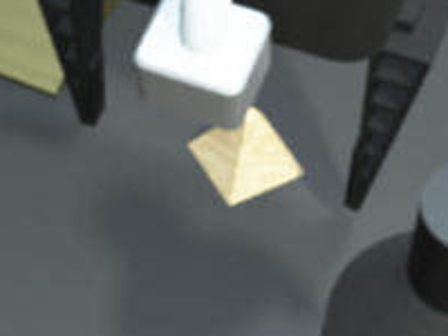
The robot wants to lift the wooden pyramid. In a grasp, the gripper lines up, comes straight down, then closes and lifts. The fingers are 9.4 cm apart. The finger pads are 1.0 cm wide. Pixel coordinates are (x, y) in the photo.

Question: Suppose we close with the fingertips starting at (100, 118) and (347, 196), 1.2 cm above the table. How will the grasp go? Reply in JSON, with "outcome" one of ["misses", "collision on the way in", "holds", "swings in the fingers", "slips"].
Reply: {"outcome": "slips"}
